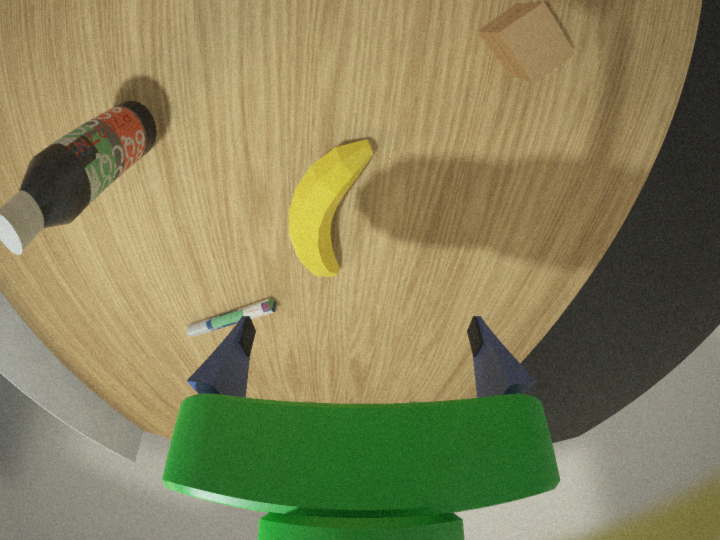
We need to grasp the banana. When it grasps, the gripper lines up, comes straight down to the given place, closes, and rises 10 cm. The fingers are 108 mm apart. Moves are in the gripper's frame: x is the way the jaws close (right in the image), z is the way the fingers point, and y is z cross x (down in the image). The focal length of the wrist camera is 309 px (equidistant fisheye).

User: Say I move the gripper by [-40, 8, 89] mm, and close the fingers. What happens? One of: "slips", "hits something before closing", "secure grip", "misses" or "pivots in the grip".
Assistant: misses

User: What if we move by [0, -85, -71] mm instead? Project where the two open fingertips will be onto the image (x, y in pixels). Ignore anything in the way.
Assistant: [61, 344] and [661, 345]

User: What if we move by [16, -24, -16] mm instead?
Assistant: [266, 318] and [525, 315]
